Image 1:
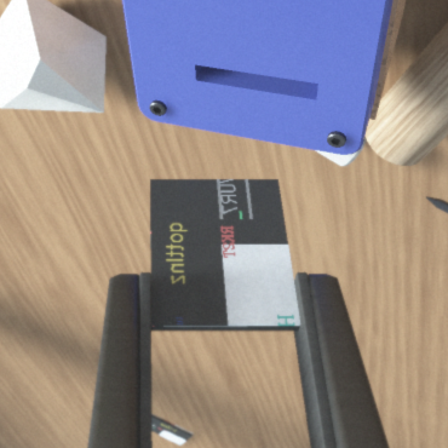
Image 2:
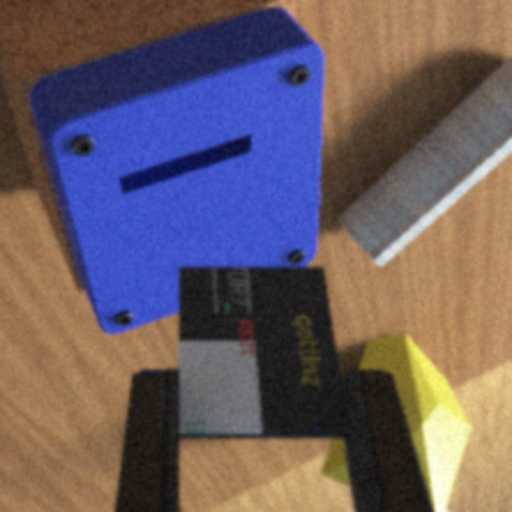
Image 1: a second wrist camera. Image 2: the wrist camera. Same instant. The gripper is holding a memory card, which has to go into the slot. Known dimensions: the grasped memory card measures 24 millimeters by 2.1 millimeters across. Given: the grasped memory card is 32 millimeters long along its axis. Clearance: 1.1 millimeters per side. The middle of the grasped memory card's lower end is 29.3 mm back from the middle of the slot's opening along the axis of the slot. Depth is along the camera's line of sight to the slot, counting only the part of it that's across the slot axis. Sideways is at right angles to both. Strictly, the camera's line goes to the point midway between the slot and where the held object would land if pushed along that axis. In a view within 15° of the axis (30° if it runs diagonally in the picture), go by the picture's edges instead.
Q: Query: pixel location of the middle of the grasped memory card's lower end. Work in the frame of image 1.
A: (213,182)
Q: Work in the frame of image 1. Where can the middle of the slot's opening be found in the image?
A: (254,82)
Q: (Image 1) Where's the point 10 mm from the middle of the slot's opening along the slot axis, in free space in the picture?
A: (241,114)
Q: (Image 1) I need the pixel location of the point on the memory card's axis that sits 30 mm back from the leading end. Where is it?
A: (224,318)
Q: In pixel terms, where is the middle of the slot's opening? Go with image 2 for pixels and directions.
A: (187,164)
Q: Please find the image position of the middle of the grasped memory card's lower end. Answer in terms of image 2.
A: (250,269)
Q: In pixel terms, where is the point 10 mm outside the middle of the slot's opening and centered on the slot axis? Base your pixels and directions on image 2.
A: (207,197)
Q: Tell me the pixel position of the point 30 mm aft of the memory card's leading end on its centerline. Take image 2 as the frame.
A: (262,424)
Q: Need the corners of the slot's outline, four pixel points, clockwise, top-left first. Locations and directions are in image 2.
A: (119,177), (251,133), (251,151), (122,194)
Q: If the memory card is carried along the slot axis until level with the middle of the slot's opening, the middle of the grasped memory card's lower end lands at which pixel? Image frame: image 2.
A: (187,165)
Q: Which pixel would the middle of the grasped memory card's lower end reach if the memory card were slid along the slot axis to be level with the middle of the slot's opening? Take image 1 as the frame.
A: (254,81)
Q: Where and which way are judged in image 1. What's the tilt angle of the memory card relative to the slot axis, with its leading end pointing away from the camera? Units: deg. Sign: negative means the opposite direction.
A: +7
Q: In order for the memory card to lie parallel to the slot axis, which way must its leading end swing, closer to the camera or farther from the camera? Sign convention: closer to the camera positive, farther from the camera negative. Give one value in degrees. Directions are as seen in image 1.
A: +7
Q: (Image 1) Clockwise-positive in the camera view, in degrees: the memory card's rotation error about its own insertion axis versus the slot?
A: 6°
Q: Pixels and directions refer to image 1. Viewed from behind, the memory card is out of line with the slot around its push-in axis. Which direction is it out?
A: Clockwise
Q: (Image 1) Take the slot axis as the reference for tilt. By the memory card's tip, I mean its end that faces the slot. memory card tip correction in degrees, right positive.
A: 19
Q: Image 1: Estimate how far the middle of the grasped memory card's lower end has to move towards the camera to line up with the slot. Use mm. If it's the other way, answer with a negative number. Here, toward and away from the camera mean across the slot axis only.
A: 0
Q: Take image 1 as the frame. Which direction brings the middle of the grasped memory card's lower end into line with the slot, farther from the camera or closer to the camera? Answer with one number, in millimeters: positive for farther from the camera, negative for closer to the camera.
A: 0
